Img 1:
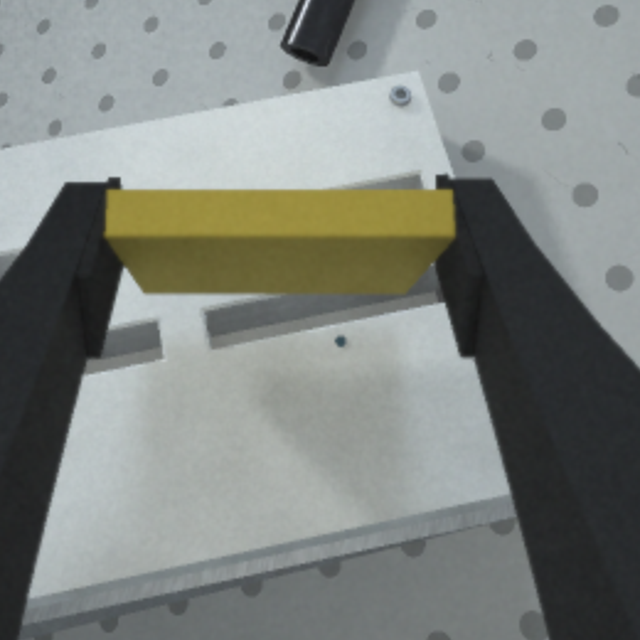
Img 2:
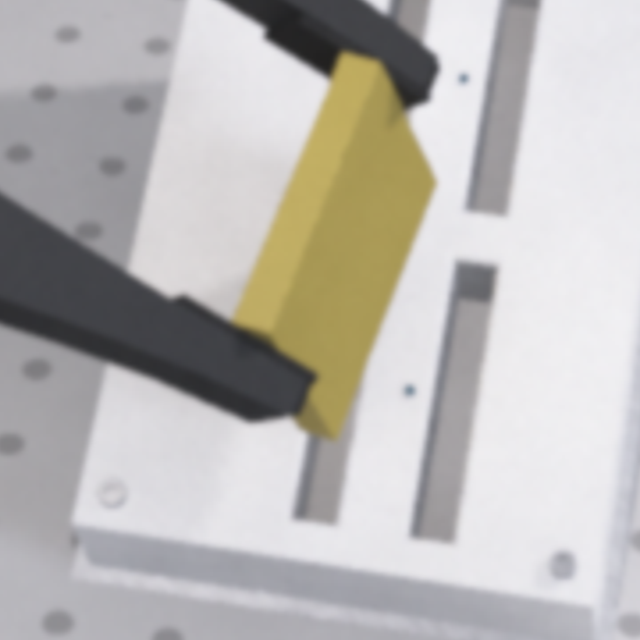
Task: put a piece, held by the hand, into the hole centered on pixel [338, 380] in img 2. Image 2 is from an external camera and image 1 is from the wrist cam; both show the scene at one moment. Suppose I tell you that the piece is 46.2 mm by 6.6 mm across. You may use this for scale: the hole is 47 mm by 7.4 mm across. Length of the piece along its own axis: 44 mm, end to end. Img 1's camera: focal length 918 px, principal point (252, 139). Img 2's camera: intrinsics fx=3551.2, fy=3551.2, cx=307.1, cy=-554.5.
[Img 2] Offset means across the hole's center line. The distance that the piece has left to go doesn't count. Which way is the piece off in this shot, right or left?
It's off to the right.
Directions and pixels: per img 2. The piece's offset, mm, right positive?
7.4 mm
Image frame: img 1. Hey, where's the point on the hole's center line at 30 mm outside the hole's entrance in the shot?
(339, 243)
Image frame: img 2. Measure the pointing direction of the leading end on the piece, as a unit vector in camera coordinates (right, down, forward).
[0.24, 0.59, 0.77]
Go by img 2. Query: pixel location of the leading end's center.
(370, 304)
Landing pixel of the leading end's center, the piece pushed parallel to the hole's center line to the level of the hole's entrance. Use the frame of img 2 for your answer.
(374, 326)
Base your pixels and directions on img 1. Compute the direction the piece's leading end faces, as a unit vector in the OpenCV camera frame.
[0.00, 0.33, 0.94]
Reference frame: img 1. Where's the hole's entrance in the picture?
(331, 304)
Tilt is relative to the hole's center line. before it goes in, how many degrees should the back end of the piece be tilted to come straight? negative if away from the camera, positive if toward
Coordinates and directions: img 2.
+3°
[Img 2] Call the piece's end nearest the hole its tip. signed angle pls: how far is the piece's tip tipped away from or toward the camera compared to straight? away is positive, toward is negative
-3°
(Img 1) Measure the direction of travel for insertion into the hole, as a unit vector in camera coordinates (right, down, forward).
[0.04, 0.47, 0.88]
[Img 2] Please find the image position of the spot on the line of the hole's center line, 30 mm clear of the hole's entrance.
(324, 310)
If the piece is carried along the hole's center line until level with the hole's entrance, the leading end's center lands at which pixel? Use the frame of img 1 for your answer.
(275, 293)
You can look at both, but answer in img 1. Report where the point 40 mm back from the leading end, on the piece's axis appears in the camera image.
(279, 219)
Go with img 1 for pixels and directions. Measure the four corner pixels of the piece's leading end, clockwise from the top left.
(145, 256), (403, 257), (405, 293), (143, 293)
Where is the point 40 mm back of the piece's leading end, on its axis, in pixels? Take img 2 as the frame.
(312, 200)
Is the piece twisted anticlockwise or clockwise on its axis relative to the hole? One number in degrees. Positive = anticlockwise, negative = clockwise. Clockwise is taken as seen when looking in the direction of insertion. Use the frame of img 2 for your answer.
-11
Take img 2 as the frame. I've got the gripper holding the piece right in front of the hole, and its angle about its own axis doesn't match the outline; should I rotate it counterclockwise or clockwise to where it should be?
Rotate it 11° counterclockwise.
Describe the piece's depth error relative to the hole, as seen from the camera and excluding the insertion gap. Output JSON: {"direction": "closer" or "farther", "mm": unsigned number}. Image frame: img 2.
{"direction": "farther", "mm": 7.7}
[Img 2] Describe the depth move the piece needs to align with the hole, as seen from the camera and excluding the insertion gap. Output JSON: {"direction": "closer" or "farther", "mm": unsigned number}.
{"direction": "closer", "mm": 7.7}
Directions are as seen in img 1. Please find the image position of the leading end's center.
(274, 275)
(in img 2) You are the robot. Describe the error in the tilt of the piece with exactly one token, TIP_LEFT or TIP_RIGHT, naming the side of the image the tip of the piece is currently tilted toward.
TIP_RIGHT
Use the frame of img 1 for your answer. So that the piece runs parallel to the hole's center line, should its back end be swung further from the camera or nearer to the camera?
further
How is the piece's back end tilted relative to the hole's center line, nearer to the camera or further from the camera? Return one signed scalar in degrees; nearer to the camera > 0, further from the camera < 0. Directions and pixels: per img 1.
9
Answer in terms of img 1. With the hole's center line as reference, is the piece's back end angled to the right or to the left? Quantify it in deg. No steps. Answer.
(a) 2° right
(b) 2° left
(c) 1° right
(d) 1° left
a
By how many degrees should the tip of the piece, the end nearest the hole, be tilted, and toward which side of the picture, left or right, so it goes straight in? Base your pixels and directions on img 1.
2° to the right
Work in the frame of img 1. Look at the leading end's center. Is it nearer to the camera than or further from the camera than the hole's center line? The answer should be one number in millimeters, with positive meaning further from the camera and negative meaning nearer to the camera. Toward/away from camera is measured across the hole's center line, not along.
1.6
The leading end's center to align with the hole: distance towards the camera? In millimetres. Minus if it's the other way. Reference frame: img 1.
1.6
